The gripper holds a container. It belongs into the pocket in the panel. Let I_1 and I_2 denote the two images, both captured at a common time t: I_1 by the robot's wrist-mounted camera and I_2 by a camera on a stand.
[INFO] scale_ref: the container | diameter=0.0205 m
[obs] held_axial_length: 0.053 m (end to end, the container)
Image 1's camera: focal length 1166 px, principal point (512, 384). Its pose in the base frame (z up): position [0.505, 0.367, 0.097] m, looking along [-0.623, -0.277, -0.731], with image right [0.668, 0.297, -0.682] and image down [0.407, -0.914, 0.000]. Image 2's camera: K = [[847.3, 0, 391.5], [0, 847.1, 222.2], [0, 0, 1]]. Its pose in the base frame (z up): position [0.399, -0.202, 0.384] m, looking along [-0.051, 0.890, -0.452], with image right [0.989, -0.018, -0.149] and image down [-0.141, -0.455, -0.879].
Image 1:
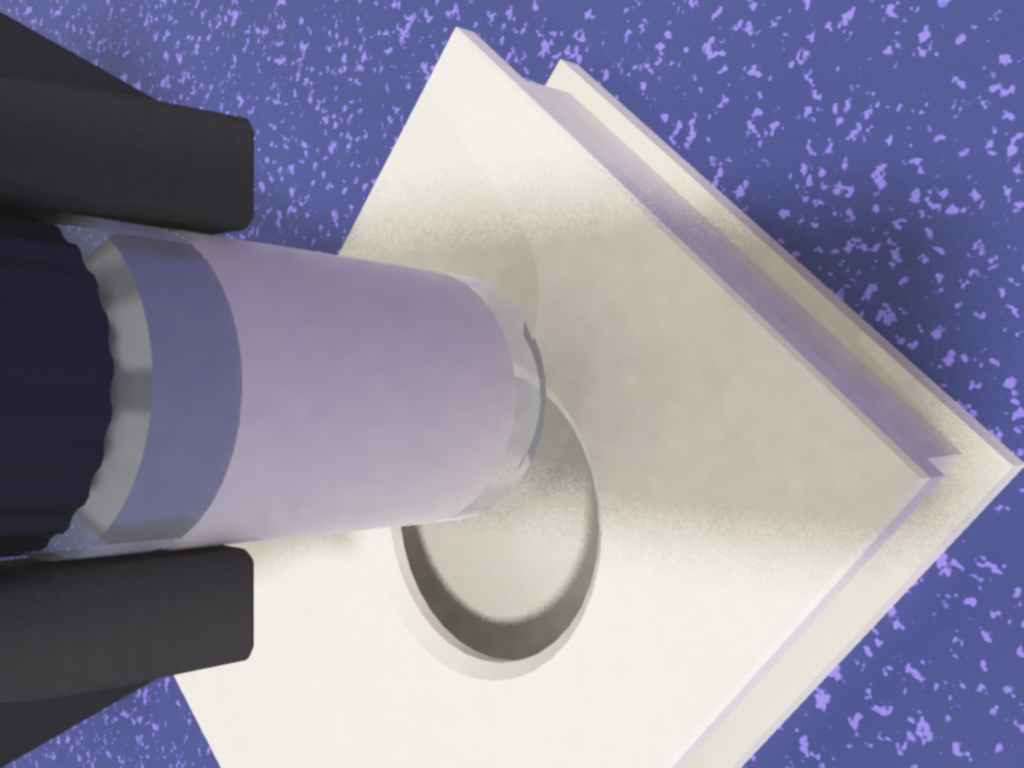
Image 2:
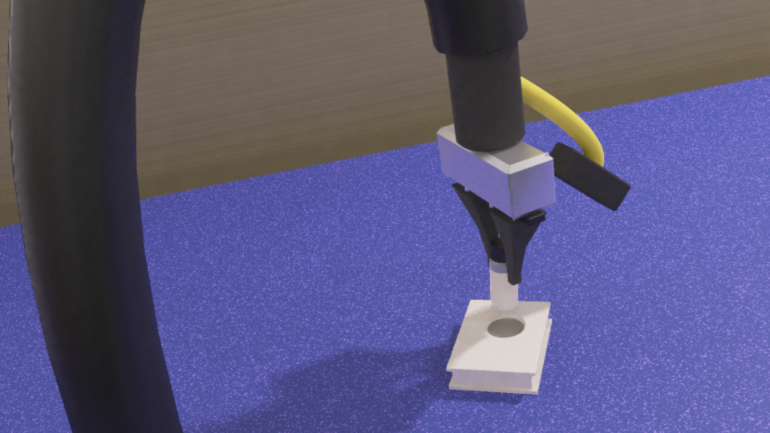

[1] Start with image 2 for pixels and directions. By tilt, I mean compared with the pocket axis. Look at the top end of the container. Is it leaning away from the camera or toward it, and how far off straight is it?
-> Away from the camera, 4 degrees
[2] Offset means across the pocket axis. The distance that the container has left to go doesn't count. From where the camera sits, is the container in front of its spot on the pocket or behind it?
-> behind
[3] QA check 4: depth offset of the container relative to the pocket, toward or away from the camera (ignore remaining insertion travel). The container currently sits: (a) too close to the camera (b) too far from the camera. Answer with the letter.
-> b
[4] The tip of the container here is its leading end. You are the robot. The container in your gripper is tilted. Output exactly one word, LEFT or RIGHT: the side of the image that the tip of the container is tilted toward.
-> LEFT
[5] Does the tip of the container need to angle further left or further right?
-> Further right
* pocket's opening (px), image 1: (474, 516)
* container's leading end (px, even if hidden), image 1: (461, 397)
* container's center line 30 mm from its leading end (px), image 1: (168, 389)
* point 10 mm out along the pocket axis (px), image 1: (395, 525)
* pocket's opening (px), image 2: (505, 325)
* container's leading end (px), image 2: (504, 305)
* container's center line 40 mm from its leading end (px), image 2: (503, 258)
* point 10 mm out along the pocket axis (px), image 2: (504, 314)
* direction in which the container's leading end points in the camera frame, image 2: [0.06, 0.92, 0.39]
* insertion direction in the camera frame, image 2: [0.15, 0.88, 0.45]
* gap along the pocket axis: 8.7 mm
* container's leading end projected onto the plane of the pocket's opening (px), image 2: (505, 315)
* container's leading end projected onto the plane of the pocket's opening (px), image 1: (529, 397)
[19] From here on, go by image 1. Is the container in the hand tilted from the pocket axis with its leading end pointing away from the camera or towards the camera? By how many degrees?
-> away, 6°
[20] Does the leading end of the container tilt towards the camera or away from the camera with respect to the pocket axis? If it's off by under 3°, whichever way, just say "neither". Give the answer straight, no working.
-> away
